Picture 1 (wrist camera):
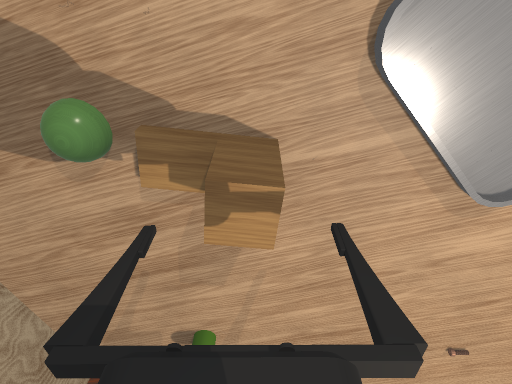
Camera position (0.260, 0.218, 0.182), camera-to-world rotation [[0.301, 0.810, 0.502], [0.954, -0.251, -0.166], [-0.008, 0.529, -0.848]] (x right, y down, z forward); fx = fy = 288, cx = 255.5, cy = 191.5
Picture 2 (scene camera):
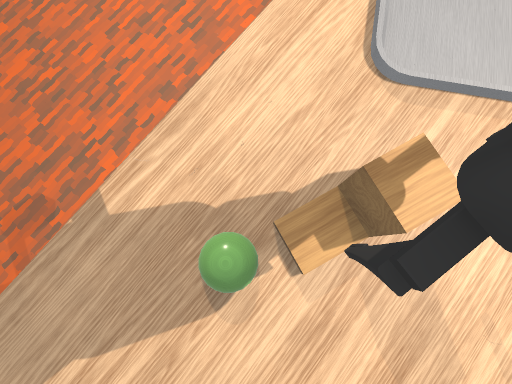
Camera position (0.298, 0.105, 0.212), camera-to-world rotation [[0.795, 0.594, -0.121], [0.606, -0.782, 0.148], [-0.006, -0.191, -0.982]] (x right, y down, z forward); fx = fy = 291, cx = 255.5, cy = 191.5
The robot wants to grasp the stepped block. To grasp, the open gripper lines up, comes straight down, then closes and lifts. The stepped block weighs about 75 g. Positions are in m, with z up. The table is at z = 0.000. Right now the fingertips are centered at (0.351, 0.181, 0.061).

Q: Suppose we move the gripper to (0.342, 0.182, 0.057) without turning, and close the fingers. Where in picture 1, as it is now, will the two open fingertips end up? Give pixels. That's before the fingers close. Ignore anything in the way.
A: (152, 210) and (328, 208)

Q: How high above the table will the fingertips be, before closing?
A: 0.057 m

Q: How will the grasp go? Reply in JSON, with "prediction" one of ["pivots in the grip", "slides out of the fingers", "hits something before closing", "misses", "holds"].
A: {"prediction": "holds"}

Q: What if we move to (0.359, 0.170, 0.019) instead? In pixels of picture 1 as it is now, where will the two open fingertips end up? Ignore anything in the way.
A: (166, 201) and (303, 199)

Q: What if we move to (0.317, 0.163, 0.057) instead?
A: (96, 181) and (283, 178)

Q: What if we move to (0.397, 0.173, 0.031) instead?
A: (189, 251) and (321, 250)
